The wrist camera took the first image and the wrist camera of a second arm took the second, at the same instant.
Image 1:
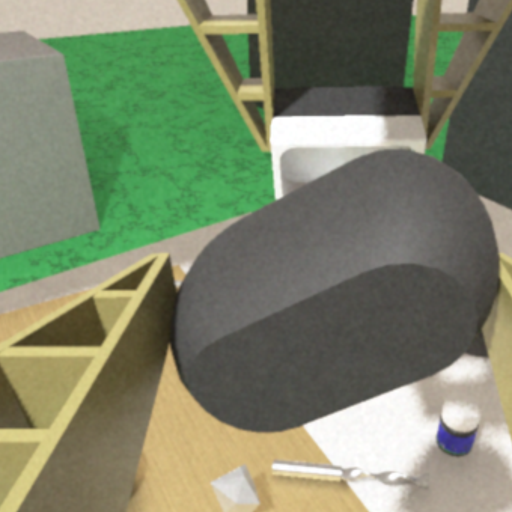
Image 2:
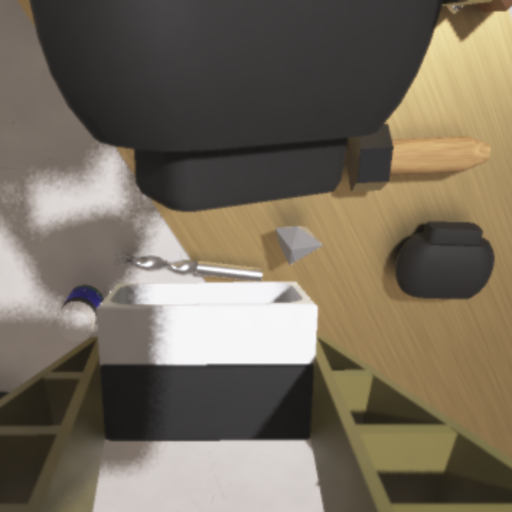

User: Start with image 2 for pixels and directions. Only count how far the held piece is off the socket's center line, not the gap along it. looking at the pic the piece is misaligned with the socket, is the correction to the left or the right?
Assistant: to the left
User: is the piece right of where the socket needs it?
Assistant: yes
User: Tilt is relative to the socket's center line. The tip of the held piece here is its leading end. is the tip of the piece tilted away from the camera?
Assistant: yes
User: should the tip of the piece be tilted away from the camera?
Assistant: no
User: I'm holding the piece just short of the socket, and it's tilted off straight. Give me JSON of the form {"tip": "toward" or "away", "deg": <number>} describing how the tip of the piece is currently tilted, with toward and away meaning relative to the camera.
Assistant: {"tip": "away", "deg": 12}
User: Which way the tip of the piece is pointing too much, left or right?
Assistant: It points too much to the left.
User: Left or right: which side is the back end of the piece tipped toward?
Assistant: Right
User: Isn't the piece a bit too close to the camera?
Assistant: Yes
